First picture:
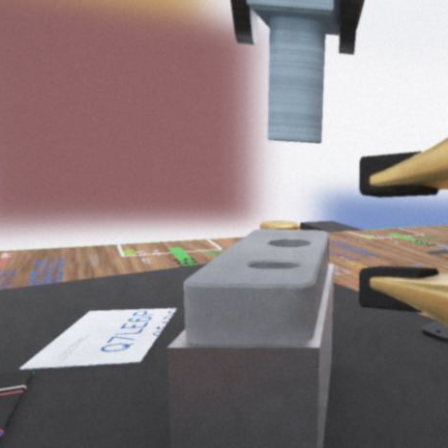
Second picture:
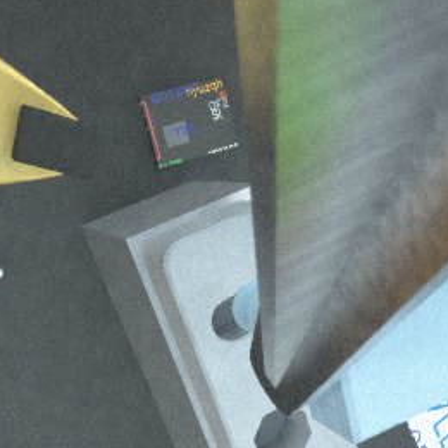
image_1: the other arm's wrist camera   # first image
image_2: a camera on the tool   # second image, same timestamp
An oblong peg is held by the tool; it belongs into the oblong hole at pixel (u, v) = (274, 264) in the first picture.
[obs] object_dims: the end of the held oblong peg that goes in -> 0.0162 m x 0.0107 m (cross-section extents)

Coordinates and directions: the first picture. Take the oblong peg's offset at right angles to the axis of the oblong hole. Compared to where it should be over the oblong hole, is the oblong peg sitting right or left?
right
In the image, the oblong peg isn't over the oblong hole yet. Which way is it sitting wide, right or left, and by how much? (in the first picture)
Right, 6.3 mm
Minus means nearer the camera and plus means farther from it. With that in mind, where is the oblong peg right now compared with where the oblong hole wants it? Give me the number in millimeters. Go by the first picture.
-16.7 mm
